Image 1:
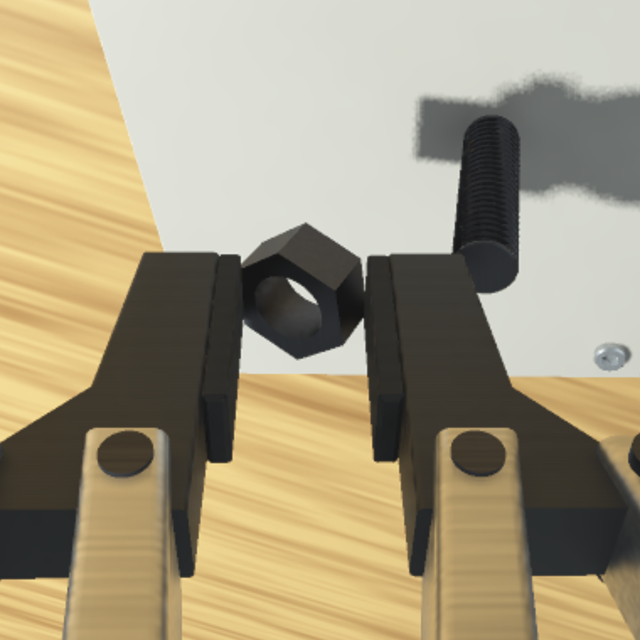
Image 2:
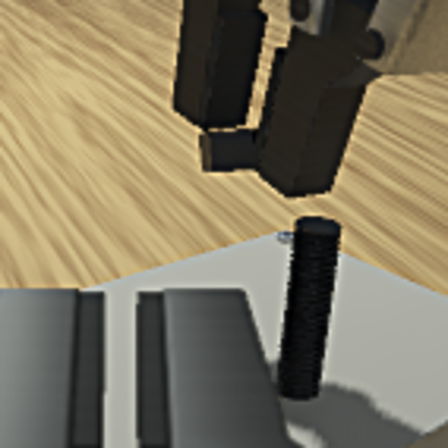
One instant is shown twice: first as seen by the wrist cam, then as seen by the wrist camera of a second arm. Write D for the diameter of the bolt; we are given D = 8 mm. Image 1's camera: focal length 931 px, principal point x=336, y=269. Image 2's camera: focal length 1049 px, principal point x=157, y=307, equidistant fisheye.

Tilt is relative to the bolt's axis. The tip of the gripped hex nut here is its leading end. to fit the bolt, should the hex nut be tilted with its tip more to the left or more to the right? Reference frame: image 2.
left

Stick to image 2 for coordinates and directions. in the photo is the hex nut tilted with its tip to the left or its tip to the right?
right

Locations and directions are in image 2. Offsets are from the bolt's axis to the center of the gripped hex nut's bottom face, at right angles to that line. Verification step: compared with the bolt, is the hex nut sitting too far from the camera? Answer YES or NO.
YES

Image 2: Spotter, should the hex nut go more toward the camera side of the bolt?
Yes

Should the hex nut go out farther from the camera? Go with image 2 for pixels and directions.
No

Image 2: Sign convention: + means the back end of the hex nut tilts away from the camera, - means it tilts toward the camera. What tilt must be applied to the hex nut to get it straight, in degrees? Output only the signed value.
-13

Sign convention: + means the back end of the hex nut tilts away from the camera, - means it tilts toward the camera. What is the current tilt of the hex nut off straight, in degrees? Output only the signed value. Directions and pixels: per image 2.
+13

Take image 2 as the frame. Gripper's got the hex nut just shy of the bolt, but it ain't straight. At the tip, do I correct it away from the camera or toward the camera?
Away

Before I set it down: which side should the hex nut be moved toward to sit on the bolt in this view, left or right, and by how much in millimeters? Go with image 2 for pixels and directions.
Right, 13.3 millimeters

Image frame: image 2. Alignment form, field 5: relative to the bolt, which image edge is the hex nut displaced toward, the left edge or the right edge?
Left edge
